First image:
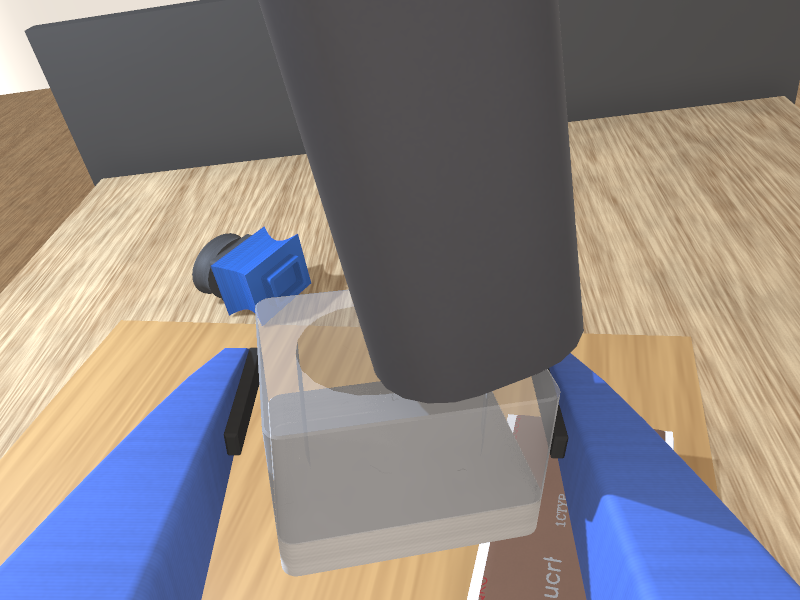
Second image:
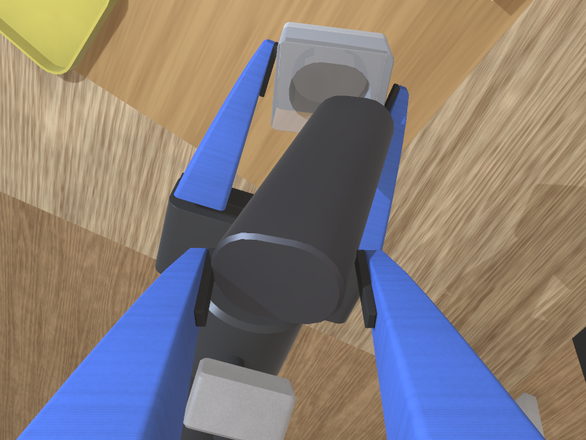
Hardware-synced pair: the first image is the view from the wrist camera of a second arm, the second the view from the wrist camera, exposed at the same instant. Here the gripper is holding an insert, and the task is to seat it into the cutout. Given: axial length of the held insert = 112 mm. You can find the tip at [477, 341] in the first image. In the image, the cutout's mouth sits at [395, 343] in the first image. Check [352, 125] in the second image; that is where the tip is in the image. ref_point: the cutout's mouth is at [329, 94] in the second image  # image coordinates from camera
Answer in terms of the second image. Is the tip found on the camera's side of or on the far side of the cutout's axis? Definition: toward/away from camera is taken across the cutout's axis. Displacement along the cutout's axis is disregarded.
Far side
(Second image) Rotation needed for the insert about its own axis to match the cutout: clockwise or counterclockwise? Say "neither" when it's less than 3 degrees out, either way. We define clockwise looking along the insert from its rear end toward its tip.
Clockwise
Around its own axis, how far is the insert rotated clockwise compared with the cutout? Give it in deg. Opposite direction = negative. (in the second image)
-5
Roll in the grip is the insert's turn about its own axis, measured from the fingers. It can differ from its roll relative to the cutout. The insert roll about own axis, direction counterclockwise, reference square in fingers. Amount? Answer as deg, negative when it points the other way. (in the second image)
0
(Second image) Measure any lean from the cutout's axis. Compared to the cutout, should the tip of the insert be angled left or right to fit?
Left.
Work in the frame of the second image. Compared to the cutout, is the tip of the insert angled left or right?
Right.
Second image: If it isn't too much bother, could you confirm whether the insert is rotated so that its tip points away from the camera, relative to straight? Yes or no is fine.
Yes
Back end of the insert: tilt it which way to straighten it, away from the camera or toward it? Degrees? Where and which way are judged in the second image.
Away from the camera, 4°
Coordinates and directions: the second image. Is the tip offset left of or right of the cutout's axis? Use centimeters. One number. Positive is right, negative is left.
0.94
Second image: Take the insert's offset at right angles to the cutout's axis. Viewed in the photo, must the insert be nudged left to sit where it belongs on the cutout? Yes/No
Yes
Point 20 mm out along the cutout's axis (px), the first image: [395, 245]
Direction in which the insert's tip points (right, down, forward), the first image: [0.21, 0.80, 0.56]
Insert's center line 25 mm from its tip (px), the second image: [341, 147]
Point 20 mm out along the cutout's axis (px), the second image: [329, 112]
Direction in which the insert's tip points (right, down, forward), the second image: [0.28, -0.51, 0.82]
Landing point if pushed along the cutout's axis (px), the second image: [352, 120]
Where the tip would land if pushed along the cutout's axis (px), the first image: [474, 370]
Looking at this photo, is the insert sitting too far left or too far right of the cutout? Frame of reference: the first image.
It's sitting too far right.
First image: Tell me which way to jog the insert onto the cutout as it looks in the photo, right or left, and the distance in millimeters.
Left, 14.2 millimeters
